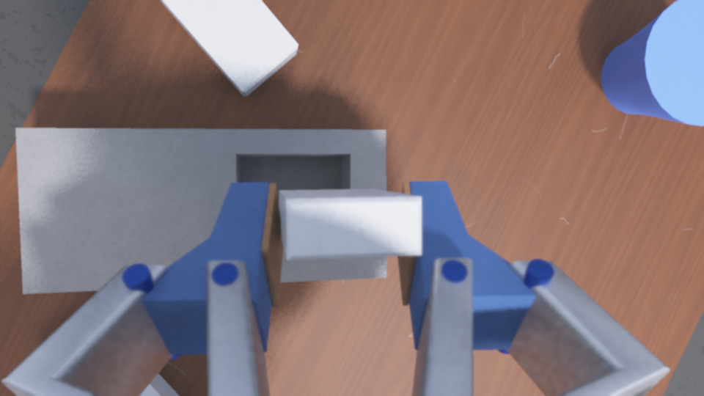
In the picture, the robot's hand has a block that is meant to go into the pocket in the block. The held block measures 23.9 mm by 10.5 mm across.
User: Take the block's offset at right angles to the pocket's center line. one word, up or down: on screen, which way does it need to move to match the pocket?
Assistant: up
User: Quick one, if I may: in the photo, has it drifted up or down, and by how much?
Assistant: Down, 5.5 mm
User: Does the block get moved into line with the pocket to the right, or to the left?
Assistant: left
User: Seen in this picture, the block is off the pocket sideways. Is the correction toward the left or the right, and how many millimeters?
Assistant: Toward the left, 7.2 mm
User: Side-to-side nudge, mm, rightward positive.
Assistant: -7.2 mm
